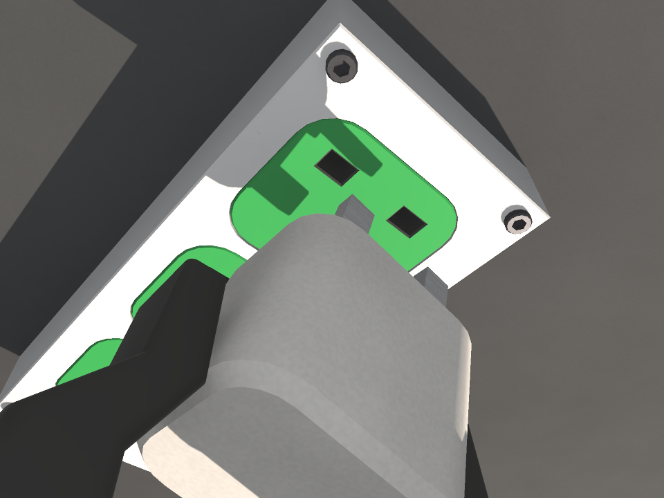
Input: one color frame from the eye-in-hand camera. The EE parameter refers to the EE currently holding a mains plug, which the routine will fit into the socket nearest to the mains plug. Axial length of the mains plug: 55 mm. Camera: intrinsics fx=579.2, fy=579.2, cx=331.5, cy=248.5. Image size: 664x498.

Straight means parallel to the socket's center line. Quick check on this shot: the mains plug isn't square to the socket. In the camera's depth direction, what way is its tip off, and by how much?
Away from the camera, 7.2°

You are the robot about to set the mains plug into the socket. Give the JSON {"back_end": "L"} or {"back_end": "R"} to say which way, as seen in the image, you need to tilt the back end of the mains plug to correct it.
{"back_end": "R"}

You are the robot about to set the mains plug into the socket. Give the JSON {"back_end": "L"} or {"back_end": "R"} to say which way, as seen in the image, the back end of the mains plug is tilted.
{"back_end": "L"}

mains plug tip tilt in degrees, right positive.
13.0

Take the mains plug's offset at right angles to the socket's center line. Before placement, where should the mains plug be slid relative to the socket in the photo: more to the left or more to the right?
It should be slid more to the left.

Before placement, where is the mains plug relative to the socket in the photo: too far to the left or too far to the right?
It's too far to the right.

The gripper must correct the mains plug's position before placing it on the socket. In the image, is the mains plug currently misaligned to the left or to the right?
To the right

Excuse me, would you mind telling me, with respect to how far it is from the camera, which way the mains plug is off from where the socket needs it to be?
Too far from the camera

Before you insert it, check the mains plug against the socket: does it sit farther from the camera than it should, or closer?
Farther
